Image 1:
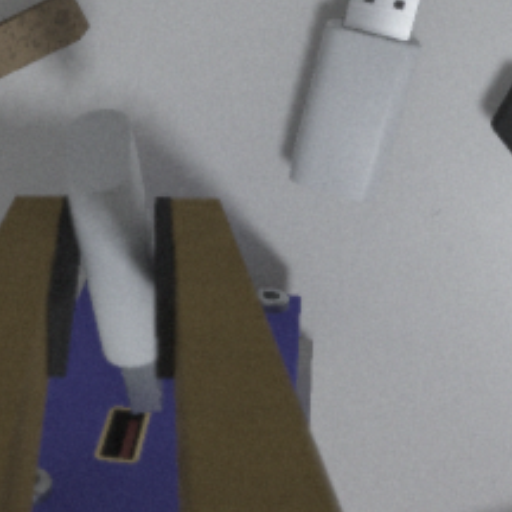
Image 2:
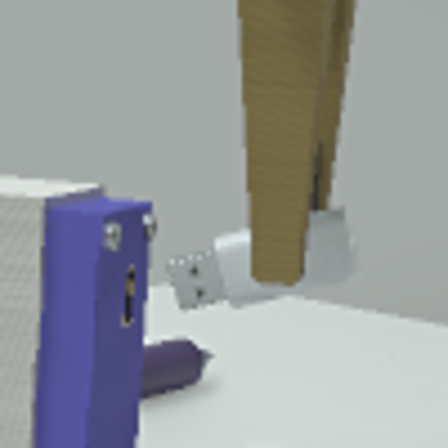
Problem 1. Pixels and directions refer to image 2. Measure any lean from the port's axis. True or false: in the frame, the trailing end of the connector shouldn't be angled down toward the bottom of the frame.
False
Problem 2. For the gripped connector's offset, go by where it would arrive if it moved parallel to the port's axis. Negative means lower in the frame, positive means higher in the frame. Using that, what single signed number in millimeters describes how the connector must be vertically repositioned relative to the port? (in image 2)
-4 mm
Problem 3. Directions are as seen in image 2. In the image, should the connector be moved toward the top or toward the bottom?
Bottom
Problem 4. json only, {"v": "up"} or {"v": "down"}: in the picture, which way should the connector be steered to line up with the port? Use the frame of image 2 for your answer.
{"v": "down"}
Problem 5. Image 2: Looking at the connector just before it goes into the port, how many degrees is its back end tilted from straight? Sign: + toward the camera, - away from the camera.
-4°
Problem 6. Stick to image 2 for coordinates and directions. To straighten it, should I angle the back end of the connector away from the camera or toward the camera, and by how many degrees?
Toward the camera, 4 degrees
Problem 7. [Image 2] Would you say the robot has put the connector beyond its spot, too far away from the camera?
No
